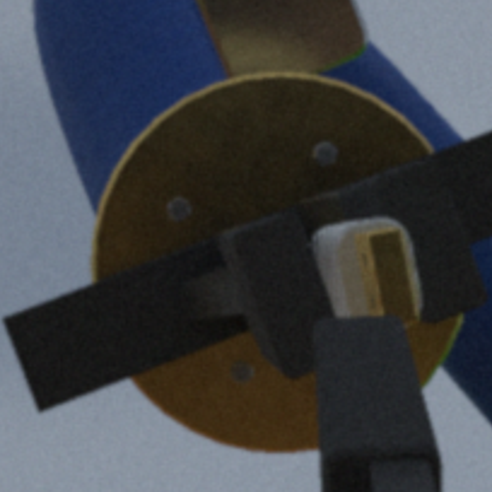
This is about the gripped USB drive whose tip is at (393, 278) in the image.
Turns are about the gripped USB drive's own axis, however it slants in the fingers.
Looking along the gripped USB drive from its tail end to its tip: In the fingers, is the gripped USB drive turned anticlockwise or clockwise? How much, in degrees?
10.0° anticlockwise

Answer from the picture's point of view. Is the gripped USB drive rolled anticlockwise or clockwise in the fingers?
clockwise

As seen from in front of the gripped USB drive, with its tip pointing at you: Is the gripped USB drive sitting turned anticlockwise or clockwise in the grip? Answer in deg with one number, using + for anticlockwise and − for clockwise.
-10.0
